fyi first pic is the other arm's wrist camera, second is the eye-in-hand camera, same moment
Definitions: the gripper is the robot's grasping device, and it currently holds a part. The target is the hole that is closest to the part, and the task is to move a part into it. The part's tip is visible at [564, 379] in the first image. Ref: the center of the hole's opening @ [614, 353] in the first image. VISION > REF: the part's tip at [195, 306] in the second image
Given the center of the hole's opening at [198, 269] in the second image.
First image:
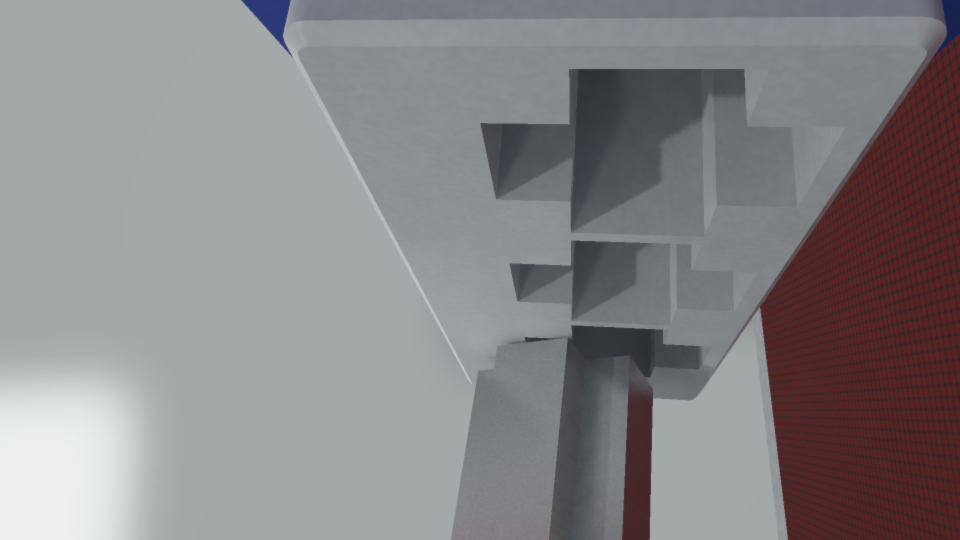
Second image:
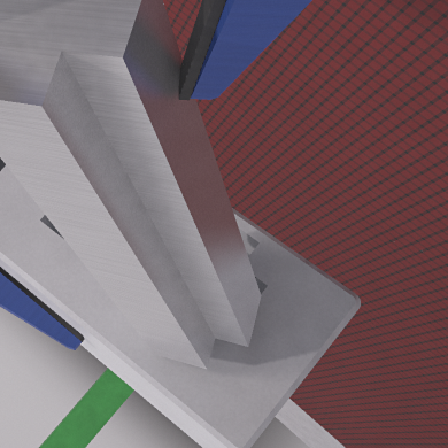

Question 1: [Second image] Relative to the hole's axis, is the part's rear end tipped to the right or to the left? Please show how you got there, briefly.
Leading end at [195, 306]
50 mm back along its center line: [151, 226]
If it were straight, that would be at [206, 252]
The difference has a component of 51.0 px to the left
At about 5.67 px/mm, that's 51.0 / 5.67 = 9.0 mm
Its rear end leans asin(9.0 / 50) = 10° that way, so its leading end points to the right
Answer: Left

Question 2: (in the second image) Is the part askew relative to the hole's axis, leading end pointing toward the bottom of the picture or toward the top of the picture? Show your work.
Leading end at [195, 306]
50 mm back along its center line: [151, 226]
If it were straight, that would be at [206, 252]
The difference has a component of 31.5 px toward the top of the picture
At about 5.34 px/mm, that's 31.5 / 5.34 = 5.9 mm
Its rear end leans asin(5.9 / 50) = 7° that way, so its leading end points toward the bottom of the picture
Answer: Down

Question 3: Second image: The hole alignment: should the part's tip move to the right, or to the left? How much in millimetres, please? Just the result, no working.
1.8 mm right

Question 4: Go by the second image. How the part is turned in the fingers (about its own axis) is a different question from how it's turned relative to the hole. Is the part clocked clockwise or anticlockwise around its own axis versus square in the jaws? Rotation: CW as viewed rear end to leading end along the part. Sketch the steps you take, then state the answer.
Across its leading end, its midline runs from [139, 292] to [255, 321]
Square in the fingers, that would run from [137, 306] to [256, 306]
So it's rolled about 15° clockwise
Answer: Clockwise

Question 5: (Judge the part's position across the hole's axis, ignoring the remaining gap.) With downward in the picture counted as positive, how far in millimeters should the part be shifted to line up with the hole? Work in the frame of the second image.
-9.3 mm

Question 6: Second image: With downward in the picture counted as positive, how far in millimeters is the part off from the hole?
+9.3 mm

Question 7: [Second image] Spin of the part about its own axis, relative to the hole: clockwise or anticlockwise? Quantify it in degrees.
22° anticlockwise
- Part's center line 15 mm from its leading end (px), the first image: [556, 466]
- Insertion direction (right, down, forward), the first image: [0.09, -0.93, 0.36]
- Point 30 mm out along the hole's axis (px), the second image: [204, 236]
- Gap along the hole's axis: 3.5 mm
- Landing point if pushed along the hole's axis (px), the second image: [194, 309]
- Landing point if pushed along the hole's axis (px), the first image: [565, 359]

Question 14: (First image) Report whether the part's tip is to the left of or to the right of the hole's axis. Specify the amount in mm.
8.1 mm left

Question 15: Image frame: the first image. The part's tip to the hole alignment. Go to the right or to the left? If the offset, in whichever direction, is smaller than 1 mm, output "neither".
Right

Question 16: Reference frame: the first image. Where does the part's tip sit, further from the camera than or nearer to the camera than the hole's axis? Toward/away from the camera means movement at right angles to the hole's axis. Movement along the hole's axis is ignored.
Further
